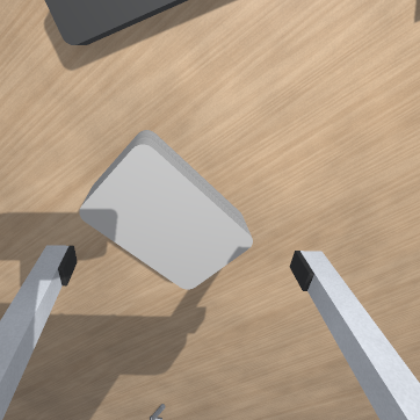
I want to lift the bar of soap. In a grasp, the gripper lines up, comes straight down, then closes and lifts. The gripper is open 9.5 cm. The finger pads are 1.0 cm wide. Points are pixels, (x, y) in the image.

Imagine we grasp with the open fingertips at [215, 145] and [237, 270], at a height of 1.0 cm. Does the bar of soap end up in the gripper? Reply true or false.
false
